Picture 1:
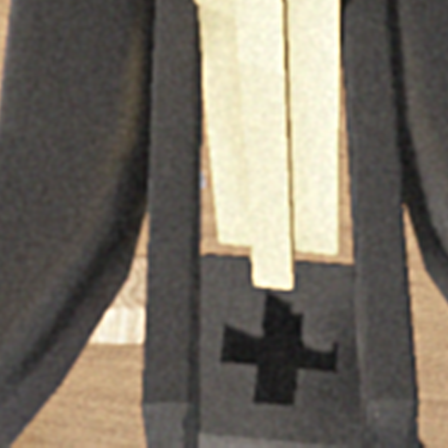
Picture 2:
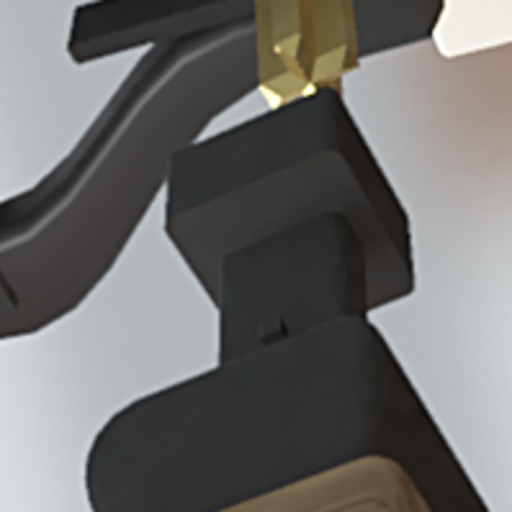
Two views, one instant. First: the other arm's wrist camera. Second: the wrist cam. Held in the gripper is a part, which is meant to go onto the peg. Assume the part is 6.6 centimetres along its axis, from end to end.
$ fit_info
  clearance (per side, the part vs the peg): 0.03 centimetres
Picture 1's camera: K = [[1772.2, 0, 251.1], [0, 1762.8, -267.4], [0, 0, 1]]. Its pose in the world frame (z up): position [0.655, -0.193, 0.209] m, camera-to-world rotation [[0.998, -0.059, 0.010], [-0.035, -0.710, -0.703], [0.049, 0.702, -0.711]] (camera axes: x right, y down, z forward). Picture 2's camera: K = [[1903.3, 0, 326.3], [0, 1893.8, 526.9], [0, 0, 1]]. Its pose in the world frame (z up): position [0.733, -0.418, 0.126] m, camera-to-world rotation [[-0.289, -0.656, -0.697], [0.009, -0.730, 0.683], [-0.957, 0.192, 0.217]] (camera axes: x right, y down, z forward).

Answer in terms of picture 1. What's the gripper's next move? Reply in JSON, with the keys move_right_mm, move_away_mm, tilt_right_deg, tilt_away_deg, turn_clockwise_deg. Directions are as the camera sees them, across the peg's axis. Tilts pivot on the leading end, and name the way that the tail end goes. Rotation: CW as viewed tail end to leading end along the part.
{"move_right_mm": 0.4, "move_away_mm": 2.2, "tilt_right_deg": -2, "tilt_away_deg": 1, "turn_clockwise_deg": -1}
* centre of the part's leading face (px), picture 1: [279, 347]
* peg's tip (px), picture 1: [280, 239]
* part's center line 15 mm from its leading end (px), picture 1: [290, 431]
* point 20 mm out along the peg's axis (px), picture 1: [285, 362]
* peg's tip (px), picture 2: [310, 84]
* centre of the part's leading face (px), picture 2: [290, 189]
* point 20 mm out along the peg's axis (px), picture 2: [324, 246]
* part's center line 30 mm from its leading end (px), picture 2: [296, 474]
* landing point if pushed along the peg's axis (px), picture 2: [284, 96]
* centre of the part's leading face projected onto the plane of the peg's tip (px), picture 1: [276, 272]

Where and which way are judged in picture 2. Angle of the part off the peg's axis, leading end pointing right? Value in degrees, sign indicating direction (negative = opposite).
1
